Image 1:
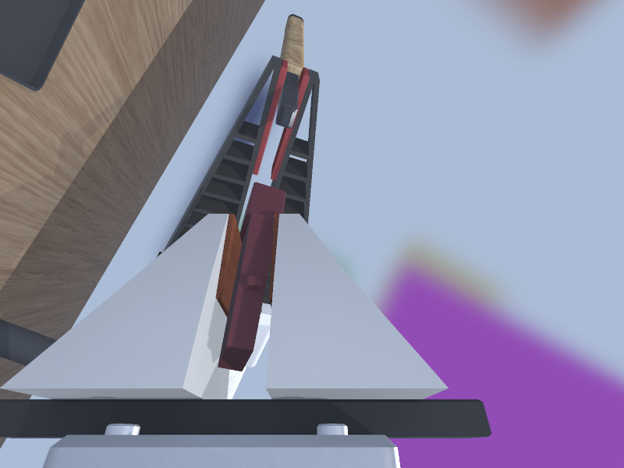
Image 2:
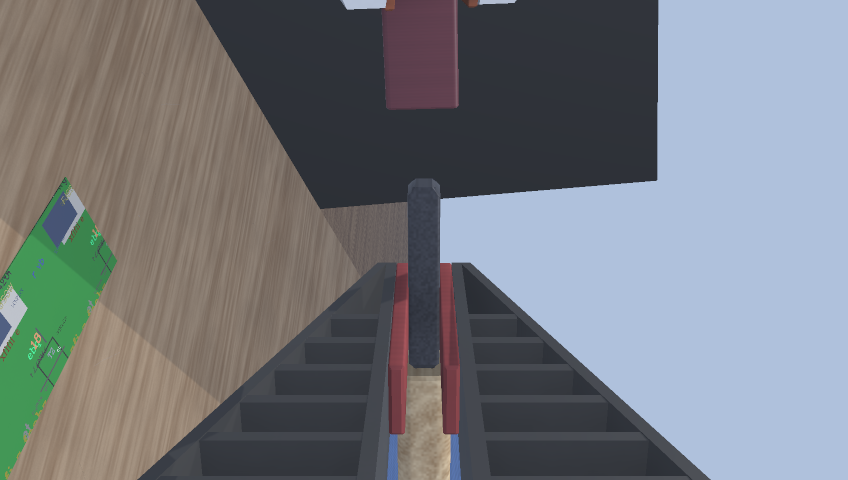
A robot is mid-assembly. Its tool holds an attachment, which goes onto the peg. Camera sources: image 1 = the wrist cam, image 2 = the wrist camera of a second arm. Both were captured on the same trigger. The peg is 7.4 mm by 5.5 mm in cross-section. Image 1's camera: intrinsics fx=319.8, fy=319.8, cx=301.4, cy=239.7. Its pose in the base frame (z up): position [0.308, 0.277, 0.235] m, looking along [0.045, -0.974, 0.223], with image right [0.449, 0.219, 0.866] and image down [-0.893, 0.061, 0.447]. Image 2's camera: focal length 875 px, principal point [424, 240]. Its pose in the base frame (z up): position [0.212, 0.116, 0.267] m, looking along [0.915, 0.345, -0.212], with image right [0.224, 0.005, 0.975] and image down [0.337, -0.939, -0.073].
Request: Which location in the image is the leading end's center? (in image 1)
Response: [265, 200]
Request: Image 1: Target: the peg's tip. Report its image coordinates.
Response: [286, 117]
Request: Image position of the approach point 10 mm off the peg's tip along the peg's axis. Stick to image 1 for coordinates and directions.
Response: [285, 131]
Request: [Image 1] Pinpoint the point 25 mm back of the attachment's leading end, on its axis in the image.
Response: [253, 261]
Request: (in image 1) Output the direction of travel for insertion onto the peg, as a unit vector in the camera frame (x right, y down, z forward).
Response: [0.00, -0.69, 0.73]
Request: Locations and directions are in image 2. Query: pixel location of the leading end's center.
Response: [423, 99]
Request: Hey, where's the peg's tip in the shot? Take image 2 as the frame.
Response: [424, 182]
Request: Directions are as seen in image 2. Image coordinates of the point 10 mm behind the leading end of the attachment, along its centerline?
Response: [420, 27]
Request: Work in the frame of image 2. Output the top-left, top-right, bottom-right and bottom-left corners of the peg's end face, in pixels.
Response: [412, 177], [435, 177], [435, 187], [412, 187]
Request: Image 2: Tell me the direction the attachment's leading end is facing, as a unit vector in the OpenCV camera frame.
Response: [0.03, 0.92, 0.39]
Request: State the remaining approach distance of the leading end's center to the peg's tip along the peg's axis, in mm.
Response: 18.4 mm
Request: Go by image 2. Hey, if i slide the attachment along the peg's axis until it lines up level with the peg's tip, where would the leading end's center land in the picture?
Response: [423, 221]
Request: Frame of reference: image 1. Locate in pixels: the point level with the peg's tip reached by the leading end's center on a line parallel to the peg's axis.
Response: [269, 169]
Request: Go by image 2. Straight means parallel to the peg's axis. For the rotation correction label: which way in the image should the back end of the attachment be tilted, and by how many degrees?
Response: Right, 2°
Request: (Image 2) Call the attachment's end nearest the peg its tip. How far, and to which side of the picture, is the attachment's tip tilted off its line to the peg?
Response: 2° to the right
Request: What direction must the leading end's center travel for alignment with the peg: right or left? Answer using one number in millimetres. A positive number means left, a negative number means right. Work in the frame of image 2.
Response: -0.1
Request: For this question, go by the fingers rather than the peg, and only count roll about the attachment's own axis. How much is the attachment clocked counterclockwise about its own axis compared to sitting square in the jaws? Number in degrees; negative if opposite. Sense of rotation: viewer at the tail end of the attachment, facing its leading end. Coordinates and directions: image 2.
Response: -20
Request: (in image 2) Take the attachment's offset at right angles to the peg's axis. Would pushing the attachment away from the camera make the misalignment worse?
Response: No
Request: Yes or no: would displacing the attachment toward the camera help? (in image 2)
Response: No
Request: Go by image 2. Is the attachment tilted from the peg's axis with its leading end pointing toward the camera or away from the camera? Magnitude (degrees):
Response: 2° away
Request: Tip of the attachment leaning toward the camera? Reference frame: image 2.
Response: No
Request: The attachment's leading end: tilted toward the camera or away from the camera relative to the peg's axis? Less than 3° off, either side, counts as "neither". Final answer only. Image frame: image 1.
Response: neither
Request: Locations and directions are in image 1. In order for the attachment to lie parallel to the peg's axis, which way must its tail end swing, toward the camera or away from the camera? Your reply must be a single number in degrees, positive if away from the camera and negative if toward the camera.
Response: -1
